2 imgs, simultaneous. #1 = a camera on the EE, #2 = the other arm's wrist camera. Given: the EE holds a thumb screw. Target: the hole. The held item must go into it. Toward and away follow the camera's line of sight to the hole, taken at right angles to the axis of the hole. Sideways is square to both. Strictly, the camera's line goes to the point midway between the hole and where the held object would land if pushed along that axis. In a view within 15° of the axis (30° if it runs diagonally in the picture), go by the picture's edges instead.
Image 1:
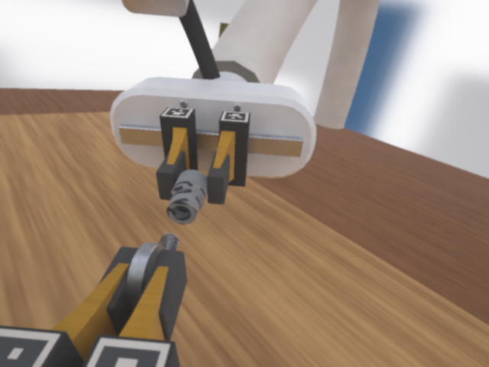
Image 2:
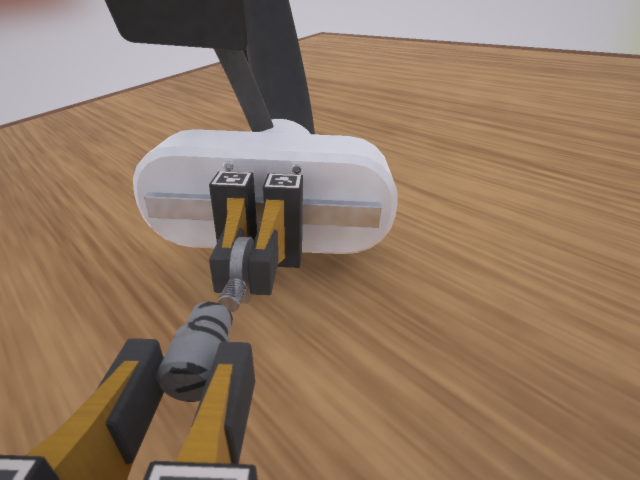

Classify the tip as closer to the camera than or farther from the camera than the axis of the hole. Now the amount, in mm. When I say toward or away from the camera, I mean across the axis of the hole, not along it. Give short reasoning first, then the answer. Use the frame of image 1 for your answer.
Image 1: tip at (171, 239), hole at (181, 213)
Image 2: tip at (228, 304), hole at (212, 317)
Let g be the gap along the axis, d the offset away from image 1's camera, and s the offset to the right in image 1
s ≈ 0.0 mm
In image 1 it looks 11.6 mm out along the axis: 0.68 g + 0.73 d = 11.6
In image 2 it looks 5.7 mm out along the axis: 0.73 g - 0.49 d - 0.47 s = 5.7
Solving: g = 11.4 mm, d = 5.3 mm
=> farther, 5.3 mm
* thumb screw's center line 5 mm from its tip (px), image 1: (166, 248)
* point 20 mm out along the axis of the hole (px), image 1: (167, 246)
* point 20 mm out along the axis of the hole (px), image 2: (227, 278)
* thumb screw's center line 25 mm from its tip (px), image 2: (247, 263)
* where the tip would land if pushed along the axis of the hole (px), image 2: (219, 328)
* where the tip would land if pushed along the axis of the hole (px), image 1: (178, 221)
